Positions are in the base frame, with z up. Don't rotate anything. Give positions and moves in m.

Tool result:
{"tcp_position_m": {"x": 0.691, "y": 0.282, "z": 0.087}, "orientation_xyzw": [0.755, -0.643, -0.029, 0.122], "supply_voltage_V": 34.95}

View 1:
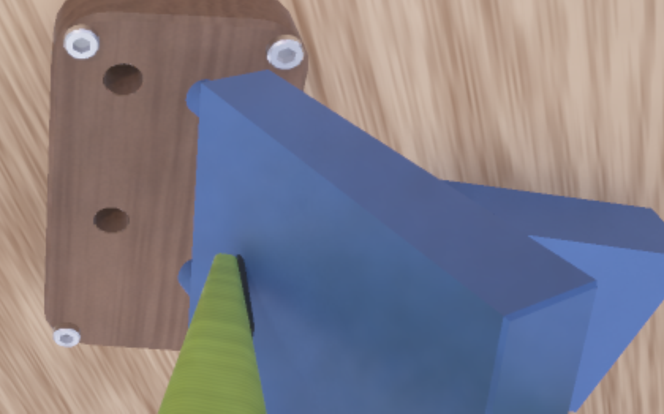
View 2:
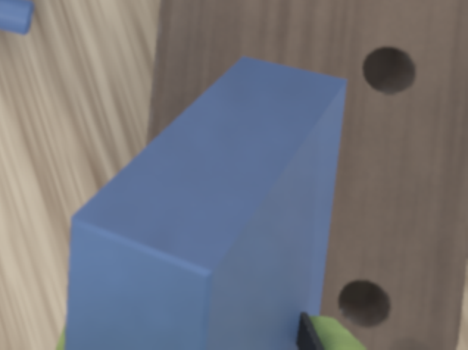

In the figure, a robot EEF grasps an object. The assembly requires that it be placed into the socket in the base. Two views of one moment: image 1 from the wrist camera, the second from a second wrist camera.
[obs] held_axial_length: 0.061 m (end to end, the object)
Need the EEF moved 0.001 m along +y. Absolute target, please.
{"x": 0.691, "y": 0.283, "z": 0.087}
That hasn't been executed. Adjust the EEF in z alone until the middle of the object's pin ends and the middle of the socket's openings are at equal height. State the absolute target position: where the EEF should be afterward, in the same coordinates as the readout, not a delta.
{"x": 0.691, "y": 0.282, "z": 0.077}
